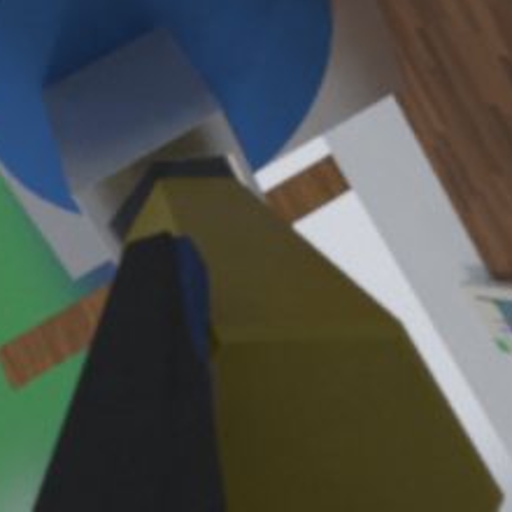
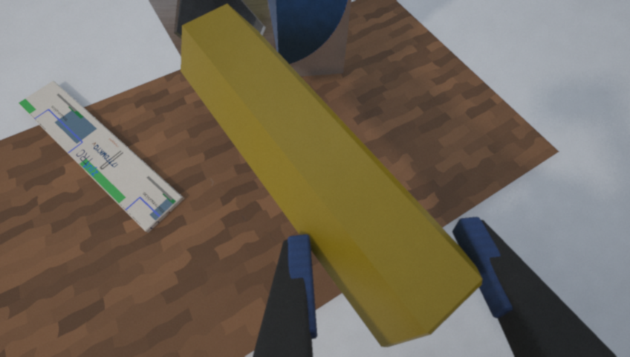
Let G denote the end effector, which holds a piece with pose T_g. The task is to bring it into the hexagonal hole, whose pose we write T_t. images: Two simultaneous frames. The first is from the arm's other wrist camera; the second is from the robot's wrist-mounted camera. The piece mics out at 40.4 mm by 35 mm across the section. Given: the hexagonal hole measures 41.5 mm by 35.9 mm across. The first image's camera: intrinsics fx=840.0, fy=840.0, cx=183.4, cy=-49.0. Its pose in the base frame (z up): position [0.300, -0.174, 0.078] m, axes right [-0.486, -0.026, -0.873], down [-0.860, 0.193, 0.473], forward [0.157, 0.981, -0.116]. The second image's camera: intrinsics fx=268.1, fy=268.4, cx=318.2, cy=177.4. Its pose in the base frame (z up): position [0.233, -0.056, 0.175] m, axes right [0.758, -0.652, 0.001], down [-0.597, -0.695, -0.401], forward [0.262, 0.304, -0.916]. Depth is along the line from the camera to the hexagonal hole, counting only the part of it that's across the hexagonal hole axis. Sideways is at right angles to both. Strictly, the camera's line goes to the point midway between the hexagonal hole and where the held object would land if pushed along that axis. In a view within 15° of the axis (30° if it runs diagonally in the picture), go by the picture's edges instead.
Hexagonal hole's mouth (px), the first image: [184, 217]
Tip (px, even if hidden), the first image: [198, 247]
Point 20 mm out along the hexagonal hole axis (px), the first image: [209, 267]
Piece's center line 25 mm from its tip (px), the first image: [207, 268]
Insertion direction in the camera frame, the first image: [-0.30, -0.34, 0.89]
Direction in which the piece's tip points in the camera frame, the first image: [-0.07, 0.15, 0.99]
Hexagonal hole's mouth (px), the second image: [220, 30]
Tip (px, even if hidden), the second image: [219, 48]
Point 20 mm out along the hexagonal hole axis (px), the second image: [217, 60]
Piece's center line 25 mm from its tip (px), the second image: [247, 82]
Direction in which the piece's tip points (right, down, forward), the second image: [-0.60, -0.74, 0.30]
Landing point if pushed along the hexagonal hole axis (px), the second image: [220, 29]
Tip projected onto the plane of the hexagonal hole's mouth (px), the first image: [183, 217]
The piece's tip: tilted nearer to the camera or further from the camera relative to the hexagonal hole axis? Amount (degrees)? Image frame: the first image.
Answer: Further, 32°
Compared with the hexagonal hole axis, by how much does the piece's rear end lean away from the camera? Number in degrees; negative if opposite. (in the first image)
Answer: -32
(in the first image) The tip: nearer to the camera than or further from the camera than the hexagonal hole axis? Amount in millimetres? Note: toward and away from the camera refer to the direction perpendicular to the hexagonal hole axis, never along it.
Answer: Nearer, 0.3 mm
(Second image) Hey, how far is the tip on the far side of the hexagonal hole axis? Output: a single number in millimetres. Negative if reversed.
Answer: -0.4
